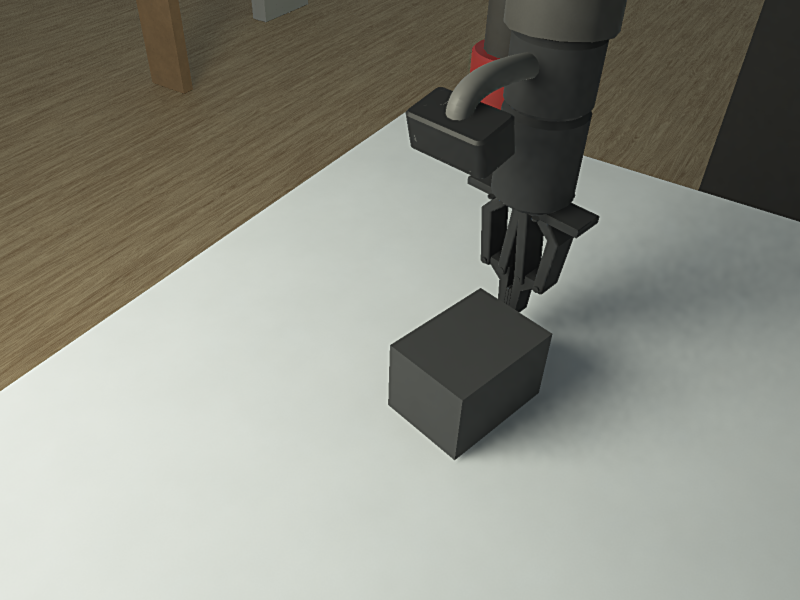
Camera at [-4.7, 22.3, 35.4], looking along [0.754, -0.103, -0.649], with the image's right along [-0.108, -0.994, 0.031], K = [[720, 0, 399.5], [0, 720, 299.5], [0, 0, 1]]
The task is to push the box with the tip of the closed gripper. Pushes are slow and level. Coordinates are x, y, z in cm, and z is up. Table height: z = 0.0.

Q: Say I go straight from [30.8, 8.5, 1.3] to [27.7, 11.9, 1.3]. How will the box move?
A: It slides along with almost no turn.
